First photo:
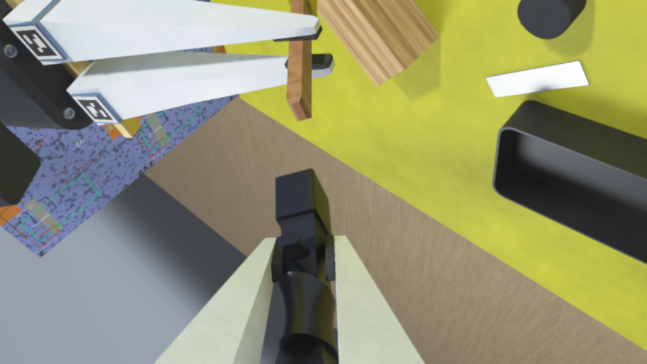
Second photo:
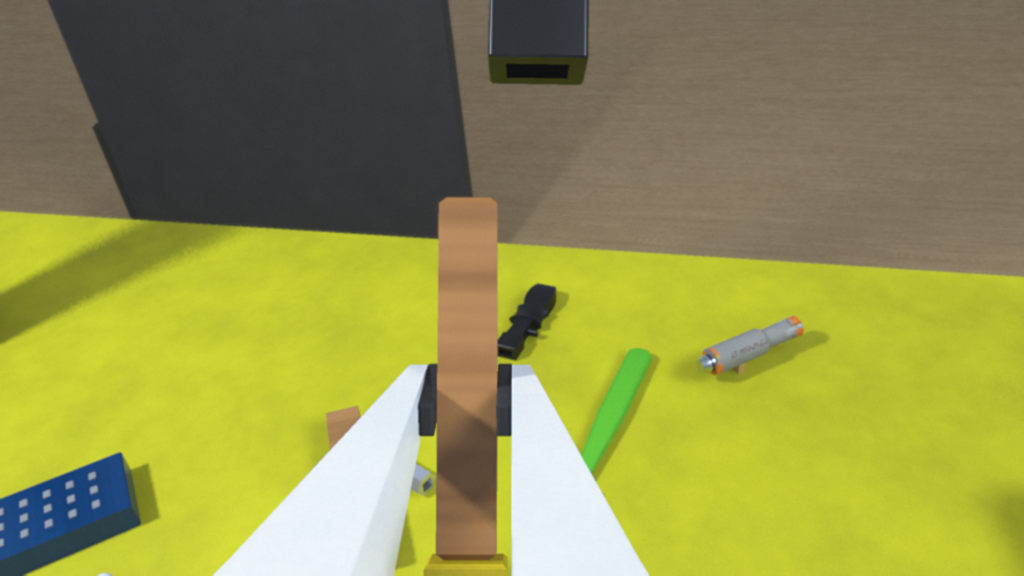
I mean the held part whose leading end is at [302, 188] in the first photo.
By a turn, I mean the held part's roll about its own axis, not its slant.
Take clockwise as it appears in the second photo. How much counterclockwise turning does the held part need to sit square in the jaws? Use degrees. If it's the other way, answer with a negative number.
16
